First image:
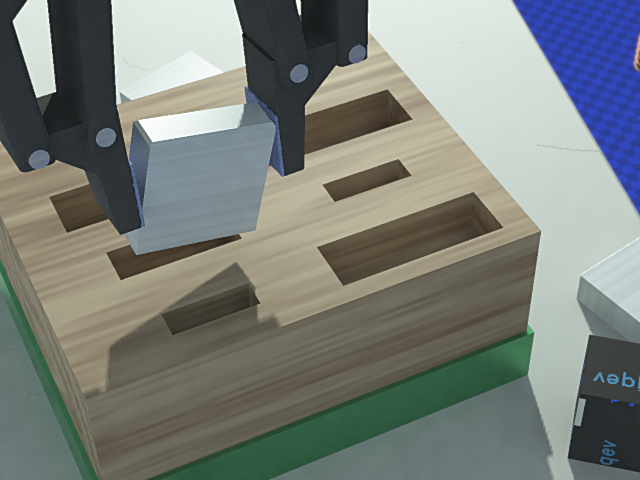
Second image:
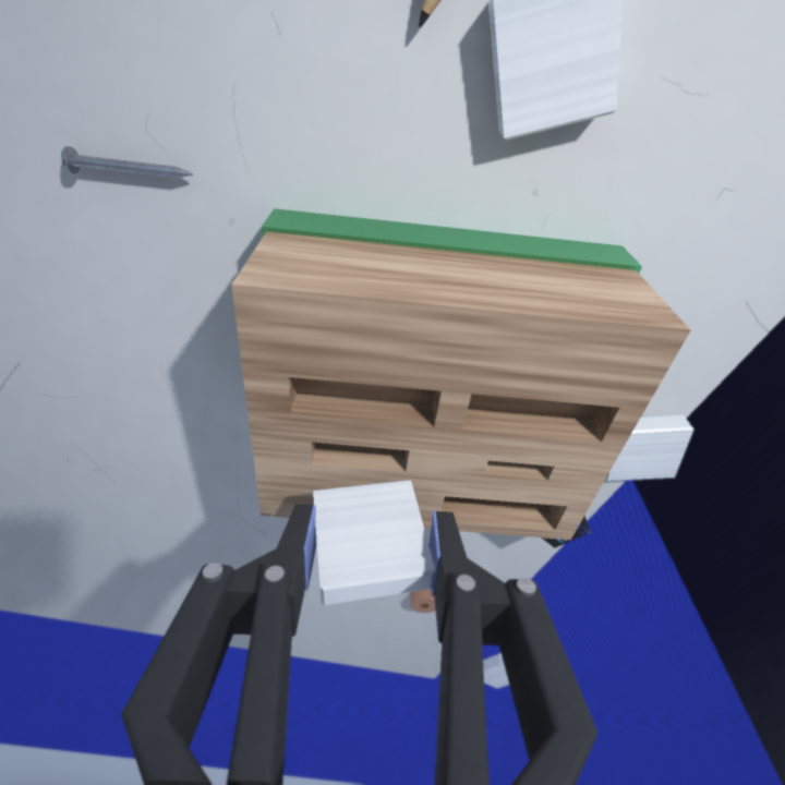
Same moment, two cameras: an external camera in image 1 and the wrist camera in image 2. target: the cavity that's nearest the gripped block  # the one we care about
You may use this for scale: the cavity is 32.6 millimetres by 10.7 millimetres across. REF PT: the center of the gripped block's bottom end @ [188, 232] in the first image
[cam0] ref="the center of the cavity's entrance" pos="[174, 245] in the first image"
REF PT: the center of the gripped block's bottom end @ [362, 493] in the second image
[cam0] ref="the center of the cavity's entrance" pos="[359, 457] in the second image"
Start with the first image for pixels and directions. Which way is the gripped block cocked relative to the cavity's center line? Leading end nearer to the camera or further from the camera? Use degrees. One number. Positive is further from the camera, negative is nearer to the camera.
-3

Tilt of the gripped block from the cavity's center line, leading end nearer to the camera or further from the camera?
nearer

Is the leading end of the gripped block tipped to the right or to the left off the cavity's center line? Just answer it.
left

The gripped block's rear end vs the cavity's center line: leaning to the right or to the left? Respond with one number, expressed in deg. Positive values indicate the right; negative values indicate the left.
12

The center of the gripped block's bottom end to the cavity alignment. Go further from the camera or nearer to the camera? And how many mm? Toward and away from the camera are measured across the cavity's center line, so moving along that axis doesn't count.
further, 6 mm

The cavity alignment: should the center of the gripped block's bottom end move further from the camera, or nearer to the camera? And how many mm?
further, 6 mm

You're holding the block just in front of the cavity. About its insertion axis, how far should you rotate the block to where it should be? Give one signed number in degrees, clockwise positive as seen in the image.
+2°

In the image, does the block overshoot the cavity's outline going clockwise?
No.
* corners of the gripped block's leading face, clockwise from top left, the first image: [124, 232], [236, 210], [250, 231], [137, 254]
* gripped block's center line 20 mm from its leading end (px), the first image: [198, 167]
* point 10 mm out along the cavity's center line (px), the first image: [170, 216]
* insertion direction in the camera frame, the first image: [0.01, 0.71, 0.70]
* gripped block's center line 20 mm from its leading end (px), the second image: [371, 546]
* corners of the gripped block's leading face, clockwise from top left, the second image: [315, 490], [407, 480], [405, 495], [317, 505]
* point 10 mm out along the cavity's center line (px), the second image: [357, 480]
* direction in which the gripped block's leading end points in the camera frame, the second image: [-0.18, -0.64, 0.75]
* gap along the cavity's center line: 10 mm
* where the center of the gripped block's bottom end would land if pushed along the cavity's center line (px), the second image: [364, 471]
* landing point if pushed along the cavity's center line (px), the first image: [191, 259]

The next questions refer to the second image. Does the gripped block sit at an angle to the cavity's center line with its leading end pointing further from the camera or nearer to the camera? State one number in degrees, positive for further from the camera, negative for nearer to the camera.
-1
